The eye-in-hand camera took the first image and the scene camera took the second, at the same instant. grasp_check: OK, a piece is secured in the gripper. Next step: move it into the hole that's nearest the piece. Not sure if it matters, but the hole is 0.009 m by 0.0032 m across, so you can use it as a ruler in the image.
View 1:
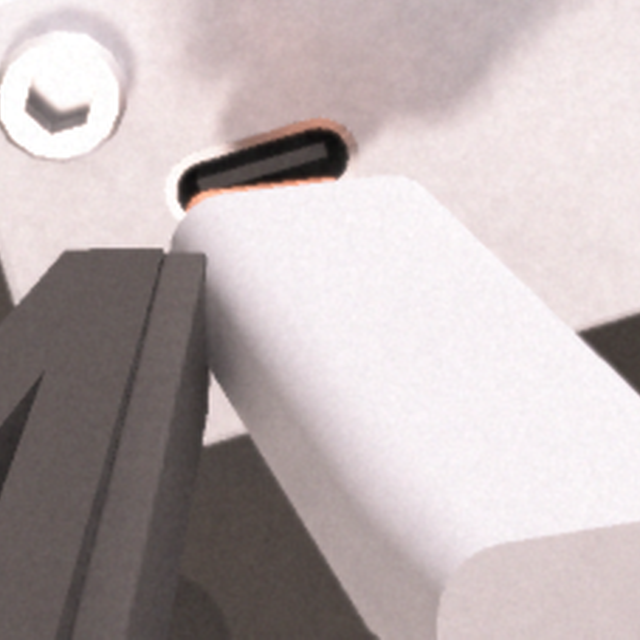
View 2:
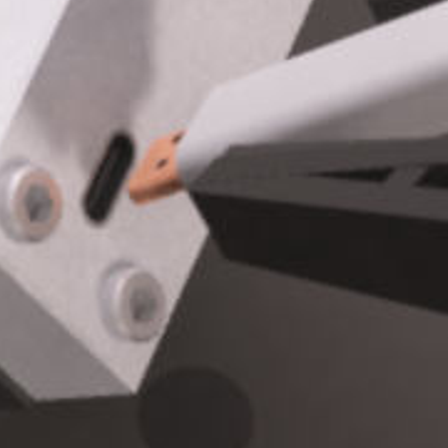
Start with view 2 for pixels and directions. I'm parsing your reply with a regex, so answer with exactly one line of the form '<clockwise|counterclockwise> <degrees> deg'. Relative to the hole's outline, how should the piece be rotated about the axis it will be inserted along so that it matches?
counterclockwise 15 deg
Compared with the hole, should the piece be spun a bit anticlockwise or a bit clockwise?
anticlockwise
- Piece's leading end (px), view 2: [146, 173]
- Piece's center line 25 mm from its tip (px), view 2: [390, 86]
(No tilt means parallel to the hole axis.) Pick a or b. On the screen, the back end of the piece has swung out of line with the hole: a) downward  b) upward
b
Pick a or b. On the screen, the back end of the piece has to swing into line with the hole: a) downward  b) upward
a
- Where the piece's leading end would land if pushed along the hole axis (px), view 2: [110, 178]
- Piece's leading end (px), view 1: [266, 207]
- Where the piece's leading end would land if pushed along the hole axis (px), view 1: [264, 175]
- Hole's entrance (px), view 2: [109, 178]
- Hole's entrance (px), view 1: [262, 173]
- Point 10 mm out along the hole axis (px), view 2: [194, 166]
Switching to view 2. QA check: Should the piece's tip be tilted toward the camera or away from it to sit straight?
The tip should be tilted 8° away from the camera.
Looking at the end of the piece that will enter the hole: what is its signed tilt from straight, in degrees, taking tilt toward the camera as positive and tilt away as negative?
8°
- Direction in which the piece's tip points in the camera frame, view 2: [-0.67, 0.18, 0.72]
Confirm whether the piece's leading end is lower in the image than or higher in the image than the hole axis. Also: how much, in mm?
0 mm
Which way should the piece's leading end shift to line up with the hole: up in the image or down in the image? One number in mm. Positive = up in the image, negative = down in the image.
0
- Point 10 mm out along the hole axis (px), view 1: [269, 252]
